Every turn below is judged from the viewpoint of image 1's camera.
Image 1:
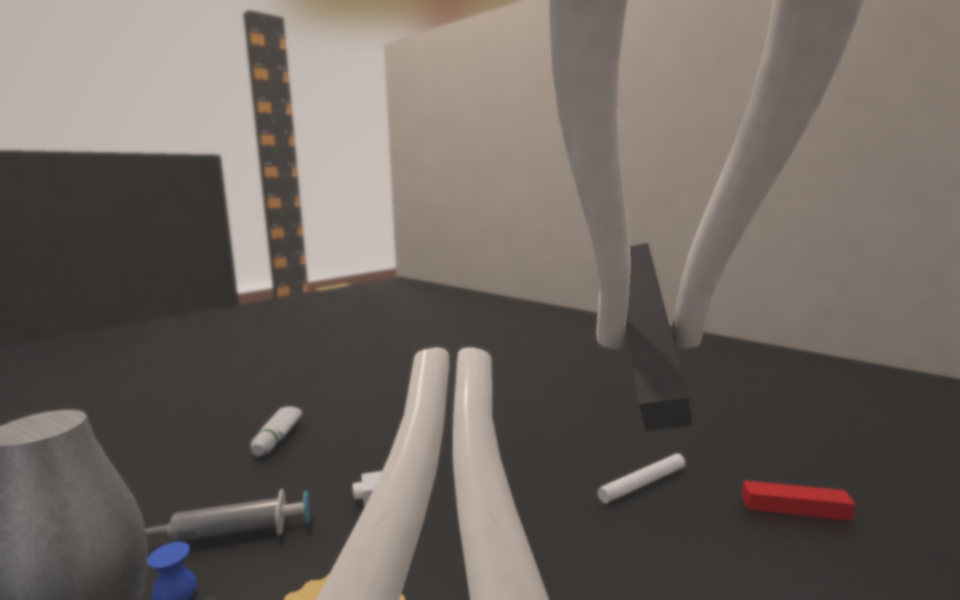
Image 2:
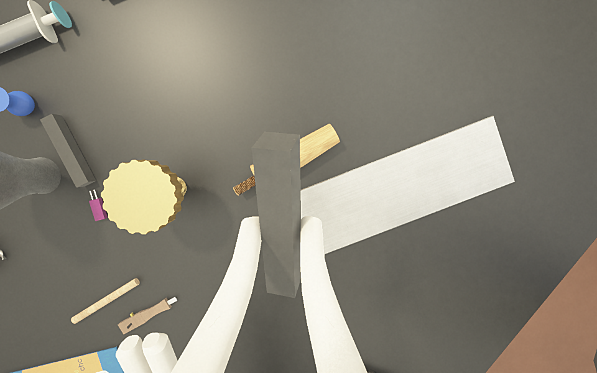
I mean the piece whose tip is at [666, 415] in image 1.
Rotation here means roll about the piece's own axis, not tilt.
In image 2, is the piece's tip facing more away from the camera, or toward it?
away
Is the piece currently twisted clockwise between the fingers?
no
